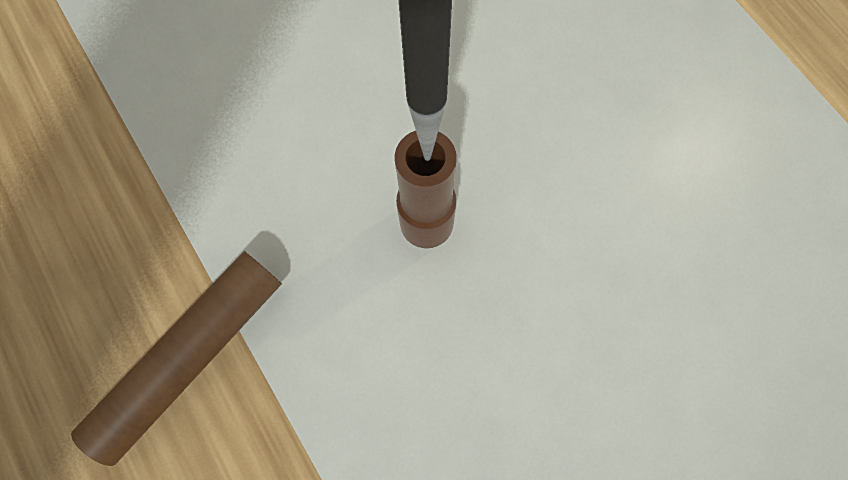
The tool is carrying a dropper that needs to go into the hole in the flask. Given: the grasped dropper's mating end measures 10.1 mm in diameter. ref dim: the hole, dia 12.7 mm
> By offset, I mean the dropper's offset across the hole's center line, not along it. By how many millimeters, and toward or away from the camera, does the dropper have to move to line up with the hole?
1 mm away from the camera.

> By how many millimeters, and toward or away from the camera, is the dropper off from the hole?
1 mm toward the camera.

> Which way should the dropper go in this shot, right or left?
It should go left.

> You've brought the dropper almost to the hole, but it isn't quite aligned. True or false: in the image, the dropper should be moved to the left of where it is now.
True
